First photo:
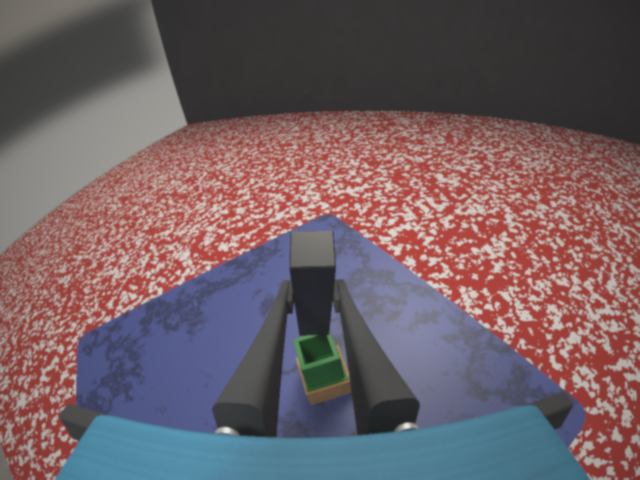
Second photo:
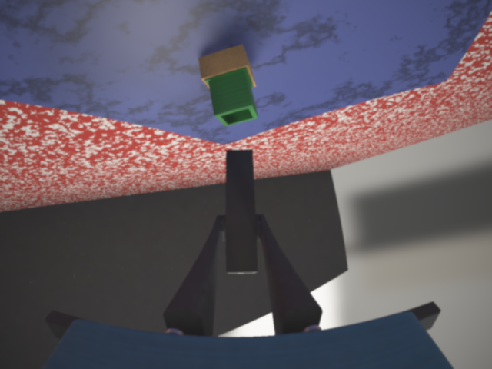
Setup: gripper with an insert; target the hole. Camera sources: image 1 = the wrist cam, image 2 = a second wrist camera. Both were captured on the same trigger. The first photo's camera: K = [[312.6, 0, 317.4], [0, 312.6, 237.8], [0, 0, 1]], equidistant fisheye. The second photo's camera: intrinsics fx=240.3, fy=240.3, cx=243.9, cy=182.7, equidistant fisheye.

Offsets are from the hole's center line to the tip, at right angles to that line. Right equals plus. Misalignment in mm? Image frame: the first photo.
3.9 mm
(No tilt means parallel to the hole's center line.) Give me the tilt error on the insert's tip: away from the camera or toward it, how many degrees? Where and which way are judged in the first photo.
Away from the camera, 18°
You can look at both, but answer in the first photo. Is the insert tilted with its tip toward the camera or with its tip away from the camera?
It's tilted 18° with its tip away from the camera.
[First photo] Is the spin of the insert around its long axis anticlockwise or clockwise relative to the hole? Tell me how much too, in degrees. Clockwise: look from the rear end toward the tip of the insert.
14 degrees clockwise
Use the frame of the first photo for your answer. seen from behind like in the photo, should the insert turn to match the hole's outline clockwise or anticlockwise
anticlockwise
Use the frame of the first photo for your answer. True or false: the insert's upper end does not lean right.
false
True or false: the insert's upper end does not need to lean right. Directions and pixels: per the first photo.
true
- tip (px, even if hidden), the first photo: [313, 322]
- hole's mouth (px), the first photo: [315, 348]
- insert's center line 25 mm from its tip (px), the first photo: [313, 304]
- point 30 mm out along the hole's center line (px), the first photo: [306, 320]
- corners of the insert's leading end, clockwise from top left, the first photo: [300, 310], [327, 309], [328, 334], [300, 335]
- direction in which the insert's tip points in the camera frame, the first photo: [0.00, 0.60, 0.80]
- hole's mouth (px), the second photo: [237, 117]
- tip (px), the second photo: [239, 155]
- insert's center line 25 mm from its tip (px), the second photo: [240, 190]
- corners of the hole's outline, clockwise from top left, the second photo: [220, 116], [248, 108], [253, 118], [228, 124]
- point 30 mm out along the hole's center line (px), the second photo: [246, 158]
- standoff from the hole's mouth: 27.0 mm
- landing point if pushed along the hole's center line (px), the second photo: [232, 118]
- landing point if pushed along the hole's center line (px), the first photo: [321, 347]
